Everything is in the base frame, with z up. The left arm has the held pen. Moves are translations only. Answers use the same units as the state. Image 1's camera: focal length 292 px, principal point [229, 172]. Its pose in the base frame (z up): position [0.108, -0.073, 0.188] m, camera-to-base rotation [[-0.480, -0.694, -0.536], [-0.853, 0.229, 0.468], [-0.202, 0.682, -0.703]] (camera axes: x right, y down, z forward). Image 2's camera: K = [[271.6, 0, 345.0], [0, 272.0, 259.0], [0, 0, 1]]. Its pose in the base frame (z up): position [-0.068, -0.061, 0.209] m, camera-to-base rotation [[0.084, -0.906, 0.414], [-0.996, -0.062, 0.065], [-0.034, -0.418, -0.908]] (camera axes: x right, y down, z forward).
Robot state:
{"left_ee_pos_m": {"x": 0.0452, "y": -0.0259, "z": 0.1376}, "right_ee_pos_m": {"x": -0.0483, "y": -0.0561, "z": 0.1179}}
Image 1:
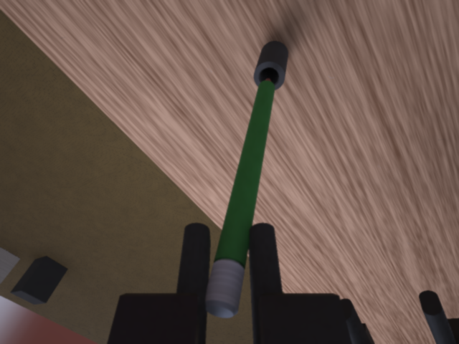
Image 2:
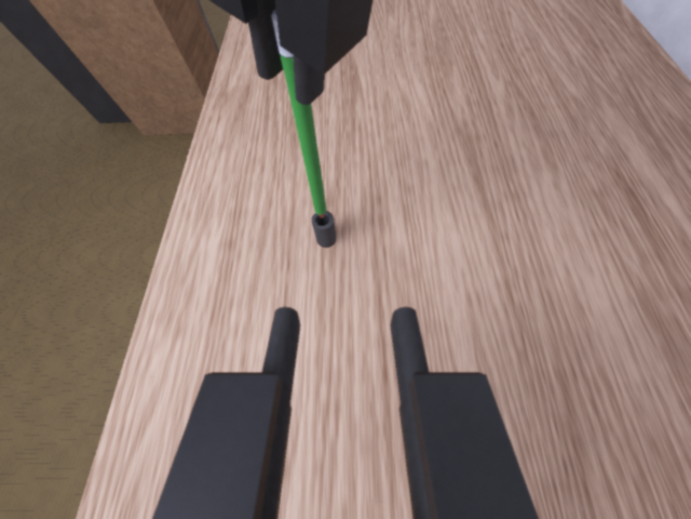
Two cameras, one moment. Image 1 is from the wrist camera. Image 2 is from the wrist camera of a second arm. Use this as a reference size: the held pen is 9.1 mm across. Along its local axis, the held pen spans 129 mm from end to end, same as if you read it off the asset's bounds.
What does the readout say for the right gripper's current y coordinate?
-0.0561
